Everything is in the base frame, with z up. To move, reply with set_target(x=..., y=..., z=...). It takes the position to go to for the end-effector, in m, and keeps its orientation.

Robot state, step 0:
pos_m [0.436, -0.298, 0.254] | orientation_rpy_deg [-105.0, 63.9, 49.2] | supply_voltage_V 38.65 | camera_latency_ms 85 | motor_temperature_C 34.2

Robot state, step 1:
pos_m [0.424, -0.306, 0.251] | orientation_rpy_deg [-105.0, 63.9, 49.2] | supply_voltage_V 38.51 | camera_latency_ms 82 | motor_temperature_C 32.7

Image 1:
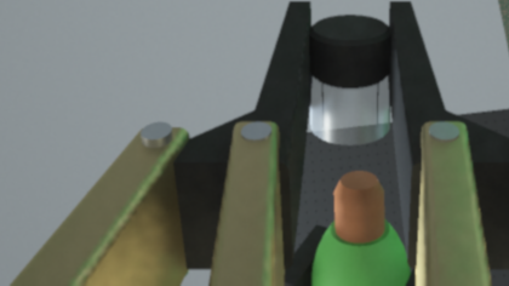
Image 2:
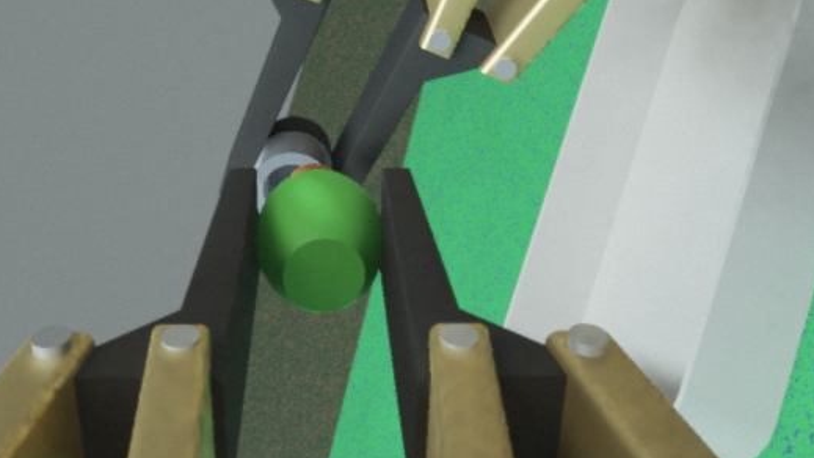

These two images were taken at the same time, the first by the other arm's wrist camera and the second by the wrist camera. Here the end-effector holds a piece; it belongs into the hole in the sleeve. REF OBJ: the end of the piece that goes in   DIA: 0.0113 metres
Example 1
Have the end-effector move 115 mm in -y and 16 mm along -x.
set_target(x=0.408, y=-0.421, z=0.251)

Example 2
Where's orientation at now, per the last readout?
[-105.0, 63.9, 49.2]

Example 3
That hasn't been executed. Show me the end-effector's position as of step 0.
[0.436, -0.298, 0.254]

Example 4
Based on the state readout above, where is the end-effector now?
[0.424, -0.306, 0.251]
